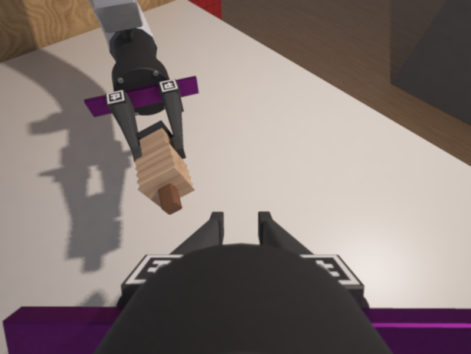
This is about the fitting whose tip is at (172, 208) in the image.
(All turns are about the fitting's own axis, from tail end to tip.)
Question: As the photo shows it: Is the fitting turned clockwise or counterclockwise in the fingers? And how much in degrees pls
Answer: Counterclockwise, 17°
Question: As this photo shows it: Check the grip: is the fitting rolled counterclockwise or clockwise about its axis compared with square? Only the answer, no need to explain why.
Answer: Counterclockwise
